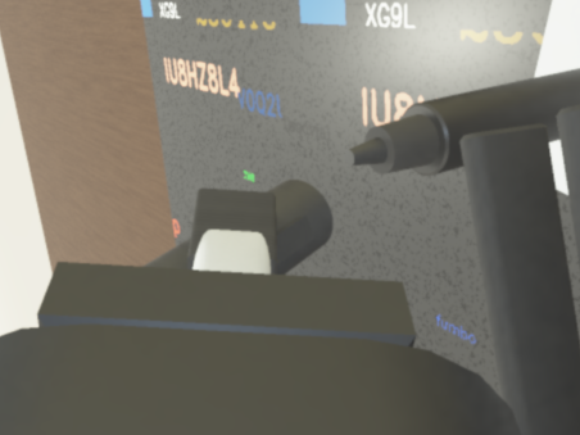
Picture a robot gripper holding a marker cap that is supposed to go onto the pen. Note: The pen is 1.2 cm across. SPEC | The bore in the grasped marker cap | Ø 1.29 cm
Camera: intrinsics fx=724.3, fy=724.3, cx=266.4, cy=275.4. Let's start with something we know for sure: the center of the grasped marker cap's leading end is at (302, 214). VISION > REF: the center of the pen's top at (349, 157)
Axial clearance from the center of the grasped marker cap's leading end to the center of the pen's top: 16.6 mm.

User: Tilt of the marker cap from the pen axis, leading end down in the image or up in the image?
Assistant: Up
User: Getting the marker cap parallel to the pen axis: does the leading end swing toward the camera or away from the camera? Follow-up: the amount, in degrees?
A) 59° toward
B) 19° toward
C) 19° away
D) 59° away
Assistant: B
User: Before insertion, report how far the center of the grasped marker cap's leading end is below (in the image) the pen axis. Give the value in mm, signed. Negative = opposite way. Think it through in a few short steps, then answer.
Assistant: Leading end at (302, 214), pen at (349, 157)
Gap along the axis ≈ 16.6 mm
Pushed straight on, it lands at (365, 196)
Its miss has a component of 41.7 px down in the image
Scale that way ≈ 4.6 px/mm
Offset = 41.7 / 4.6 = 9.1 mm
Answer: 9.1
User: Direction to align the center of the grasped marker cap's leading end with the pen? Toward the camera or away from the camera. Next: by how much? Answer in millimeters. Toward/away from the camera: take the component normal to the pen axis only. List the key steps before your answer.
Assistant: Leading end at (302, 214), pen at (349, 157)
Gap along the axis ≈ 16.6 mm
Pushed straight on, it lands at (365, 196)
Its miss has a component of 6.7 px toward the camera
Scale that way ≈ 2.68 px/mm
Offset = 6.7 / 2.68 = 2.5 mm
Answer: 2.5 mm away
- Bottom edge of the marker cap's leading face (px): (315, 248)
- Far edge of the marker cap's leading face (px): (276, 222)
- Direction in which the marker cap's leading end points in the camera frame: [0.60, -0.44, 0.67]
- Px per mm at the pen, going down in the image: 4.6
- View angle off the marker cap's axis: 43°
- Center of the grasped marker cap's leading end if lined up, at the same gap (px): (285, 173)
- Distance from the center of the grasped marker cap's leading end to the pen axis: 9.4 mm
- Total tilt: 22°
